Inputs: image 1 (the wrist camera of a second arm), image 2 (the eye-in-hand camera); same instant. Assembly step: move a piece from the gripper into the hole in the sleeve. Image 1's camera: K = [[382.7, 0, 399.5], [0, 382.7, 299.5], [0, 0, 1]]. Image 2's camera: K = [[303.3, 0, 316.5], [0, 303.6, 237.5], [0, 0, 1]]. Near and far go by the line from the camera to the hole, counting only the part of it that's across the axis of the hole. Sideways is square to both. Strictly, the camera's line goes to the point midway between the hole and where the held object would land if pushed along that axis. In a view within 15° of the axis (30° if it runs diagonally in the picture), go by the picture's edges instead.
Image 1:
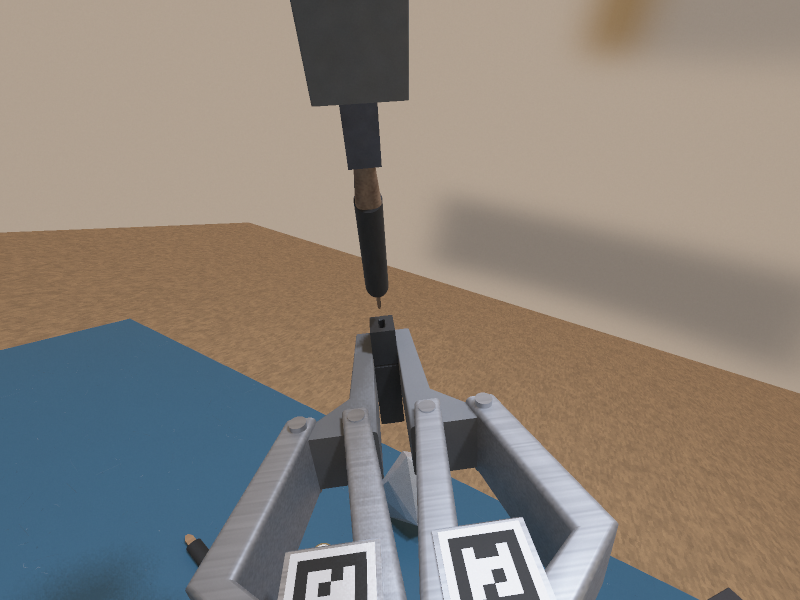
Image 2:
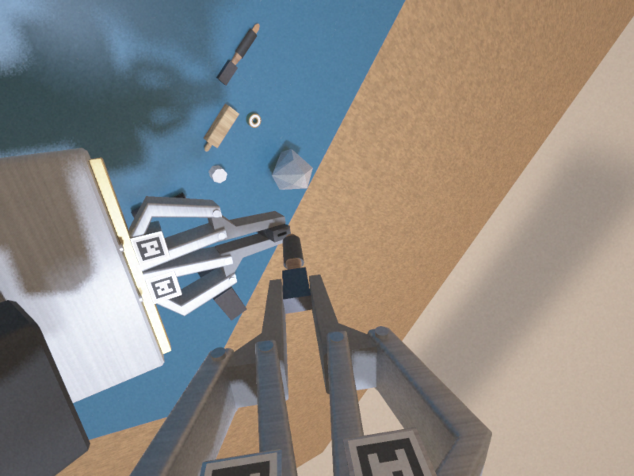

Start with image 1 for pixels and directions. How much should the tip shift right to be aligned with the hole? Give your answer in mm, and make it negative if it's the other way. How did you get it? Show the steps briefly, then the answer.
Tip at (379, 306), hole at (381, 323)
Gap along the axis ≈ 5.0 mm
Pushed straight in, it lands at (380, 319)
Its miss has a component of 0.5 px left
Scale that way ≈ 2.84 px/mm
Offset = 0.5 / 2.84 = 0.2 mm
Answer: 0.2
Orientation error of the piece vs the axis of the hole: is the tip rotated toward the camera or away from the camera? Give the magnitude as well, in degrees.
Away, 30 degrees
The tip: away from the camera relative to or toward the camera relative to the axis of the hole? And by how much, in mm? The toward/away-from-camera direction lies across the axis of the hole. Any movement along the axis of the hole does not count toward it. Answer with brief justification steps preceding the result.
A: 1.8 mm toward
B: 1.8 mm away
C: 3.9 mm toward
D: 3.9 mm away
Image 1: tip at (379, 306), hole at (381, 323)
Image 2: tip at (290, 234), hole at (282, 234)
Let g be the gap along the axis, d the offset away from image 1's camera, and s the offset to the right in image 1
s ≈ -0.2 mm
In image 1 it looks 6.1 mm out along the axis: 0.92 g + 0.39 d = 6.1
In image 2 it looks -2.7 mm across the axis (down is positive): -0.65 d + 0.76 s = -2.7
Solving: g = 5.0 mm, d = 3.9 mm
Answer: D
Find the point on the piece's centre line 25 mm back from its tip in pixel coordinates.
(373, 253)
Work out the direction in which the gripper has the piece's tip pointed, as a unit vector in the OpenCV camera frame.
[0.03, 0.65, 0.76]
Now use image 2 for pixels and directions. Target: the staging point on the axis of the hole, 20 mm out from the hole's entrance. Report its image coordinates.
(297, 242)
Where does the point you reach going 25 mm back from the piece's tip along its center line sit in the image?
(292, 249)
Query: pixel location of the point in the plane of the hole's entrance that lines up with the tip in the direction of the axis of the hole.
(287, 232)
